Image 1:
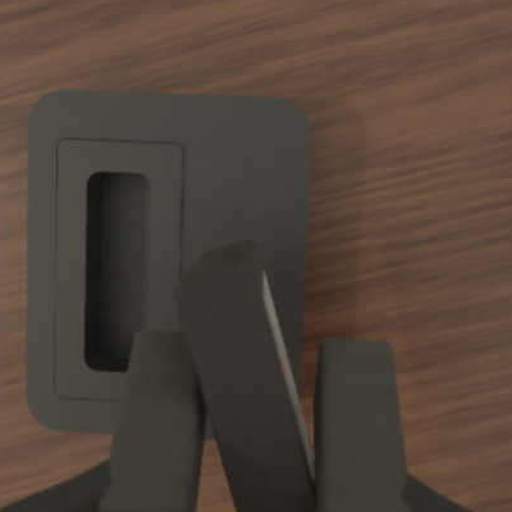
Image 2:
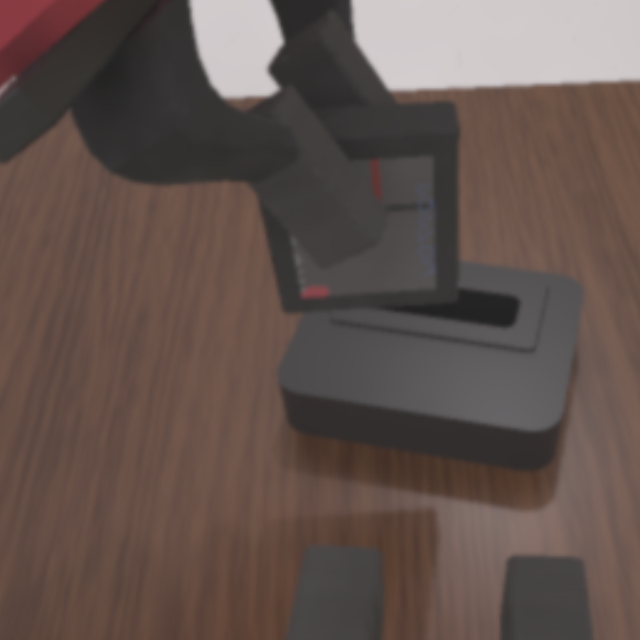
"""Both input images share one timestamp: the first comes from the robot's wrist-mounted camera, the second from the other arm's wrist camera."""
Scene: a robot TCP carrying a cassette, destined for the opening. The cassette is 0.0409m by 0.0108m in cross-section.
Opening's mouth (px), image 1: [116, 273]
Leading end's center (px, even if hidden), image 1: [256, 352]
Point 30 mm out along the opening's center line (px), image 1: [79, 292]
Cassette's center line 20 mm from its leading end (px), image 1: [255, 378]
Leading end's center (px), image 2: [370, 293]
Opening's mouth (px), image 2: [440, 301]
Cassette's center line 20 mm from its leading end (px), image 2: [362, 222]
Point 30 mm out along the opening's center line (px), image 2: [440, 209]
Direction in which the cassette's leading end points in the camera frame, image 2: [0.01, 0.57, 0.82]
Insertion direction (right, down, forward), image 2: [0.00, 0.60, 0.80]
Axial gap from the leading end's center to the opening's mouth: 27.8 mm
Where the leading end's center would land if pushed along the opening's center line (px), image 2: [377, 377]
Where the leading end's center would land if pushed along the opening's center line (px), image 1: [263, 324]

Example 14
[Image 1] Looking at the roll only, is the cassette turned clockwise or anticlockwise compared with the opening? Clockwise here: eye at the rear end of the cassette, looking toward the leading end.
Anticlockwise

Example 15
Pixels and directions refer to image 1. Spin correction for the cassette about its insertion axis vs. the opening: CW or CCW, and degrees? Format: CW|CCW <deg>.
CW 17

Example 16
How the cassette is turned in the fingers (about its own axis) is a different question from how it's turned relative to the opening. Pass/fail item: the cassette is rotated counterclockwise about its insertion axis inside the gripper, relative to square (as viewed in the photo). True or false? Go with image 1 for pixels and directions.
True

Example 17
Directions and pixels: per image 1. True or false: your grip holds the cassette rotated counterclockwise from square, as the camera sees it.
True

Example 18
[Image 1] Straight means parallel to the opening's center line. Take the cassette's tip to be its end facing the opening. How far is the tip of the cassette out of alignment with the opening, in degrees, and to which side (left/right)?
2 degrees, left

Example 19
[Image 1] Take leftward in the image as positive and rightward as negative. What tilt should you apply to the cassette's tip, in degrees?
-2°

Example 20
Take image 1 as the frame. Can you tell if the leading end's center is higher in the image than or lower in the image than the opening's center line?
Lower

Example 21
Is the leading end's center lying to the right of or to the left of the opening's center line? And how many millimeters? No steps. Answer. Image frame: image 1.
32.1 mm right

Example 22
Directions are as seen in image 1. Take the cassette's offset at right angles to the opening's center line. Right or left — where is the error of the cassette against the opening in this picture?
Right
